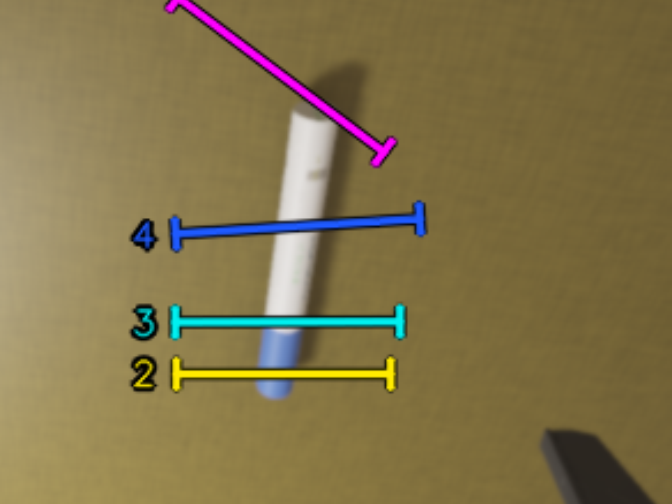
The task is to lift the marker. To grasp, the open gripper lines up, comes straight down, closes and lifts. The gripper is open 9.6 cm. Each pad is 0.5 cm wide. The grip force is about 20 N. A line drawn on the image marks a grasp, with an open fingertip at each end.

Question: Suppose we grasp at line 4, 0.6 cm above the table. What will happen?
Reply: It's held firmly, and lifts cleanly.
